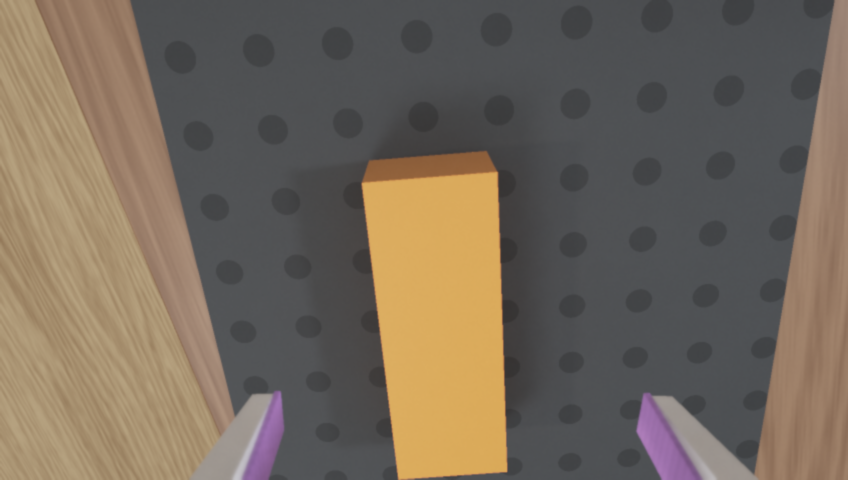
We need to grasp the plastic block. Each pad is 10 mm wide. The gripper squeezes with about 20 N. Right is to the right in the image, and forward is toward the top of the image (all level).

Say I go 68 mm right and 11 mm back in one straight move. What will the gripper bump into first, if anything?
Nothing
